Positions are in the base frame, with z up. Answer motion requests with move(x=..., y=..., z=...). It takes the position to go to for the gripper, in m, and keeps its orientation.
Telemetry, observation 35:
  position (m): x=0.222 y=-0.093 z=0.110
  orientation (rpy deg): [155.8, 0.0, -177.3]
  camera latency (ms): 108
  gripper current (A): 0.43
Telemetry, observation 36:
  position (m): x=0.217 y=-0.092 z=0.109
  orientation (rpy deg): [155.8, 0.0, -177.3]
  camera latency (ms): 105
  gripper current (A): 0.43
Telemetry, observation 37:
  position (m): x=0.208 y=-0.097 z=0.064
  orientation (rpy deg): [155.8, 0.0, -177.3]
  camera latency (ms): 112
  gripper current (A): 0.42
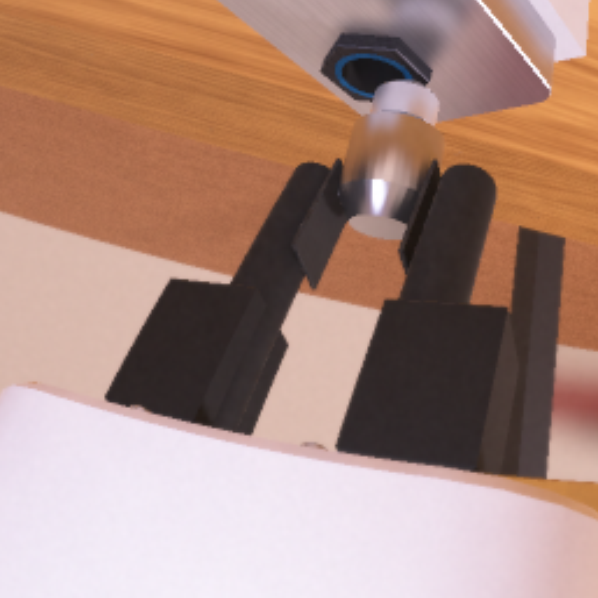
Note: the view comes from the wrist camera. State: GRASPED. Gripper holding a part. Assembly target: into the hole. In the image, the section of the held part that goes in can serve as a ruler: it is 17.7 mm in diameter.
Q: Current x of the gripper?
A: 0.208

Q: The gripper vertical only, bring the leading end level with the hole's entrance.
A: move(x=0.208, y=-0.097, z=0.060)

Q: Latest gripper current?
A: 0.42 A
